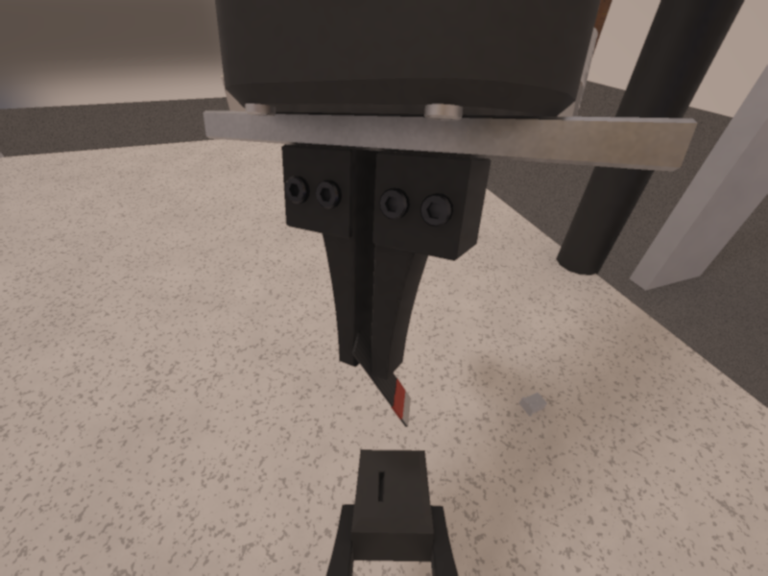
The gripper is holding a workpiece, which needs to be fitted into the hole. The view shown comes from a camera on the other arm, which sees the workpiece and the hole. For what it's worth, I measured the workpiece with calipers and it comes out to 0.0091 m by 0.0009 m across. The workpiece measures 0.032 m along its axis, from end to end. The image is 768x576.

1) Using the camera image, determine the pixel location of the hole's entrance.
(381, 485)
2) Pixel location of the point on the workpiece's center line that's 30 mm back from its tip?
(360, 343)
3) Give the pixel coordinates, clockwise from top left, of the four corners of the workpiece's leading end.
(407, 398), (410, 397), (408, 426), (405, 427)
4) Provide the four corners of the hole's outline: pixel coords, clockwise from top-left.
(379, 471), (383, 471), (383, 500), (378, 500)
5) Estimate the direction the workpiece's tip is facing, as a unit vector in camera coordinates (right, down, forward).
[0.41, 0.74, 0.54]
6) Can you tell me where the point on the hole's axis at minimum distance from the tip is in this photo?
(380, 424)
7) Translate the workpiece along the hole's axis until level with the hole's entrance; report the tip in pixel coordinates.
(406, 472)
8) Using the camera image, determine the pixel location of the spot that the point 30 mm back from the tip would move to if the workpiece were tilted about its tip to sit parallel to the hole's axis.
(410, 320)
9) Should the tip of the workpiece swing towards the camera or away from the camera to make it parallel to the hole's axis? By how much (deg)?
towards, 12°
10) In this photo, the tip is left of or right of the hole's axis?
right
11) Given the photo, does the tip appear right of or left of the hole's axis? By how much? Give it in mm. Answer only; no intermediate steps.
right, 7.8 mm
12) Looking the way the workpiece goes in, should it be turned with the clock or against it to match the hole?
Against it
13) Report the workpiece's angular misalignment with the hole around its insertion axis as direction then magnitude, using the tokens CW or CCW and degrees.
CW 10
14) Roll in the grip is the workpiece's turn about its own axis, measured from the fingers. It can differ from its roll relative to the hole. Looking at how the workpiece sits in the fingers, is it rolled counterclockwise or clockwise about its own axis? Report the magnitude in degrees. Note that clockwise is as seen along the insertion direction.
counterclockwise, 22°
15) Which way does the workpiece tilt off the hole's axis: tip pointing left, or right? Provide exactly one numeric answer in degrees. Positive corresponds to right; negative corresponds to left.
24
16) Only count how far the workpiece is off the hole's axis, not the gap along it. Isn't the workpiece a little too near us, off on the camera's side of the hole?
No
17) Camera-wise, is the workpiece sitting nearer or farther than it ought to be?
farther
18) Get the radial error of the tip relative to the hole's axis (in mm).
9.1 mm
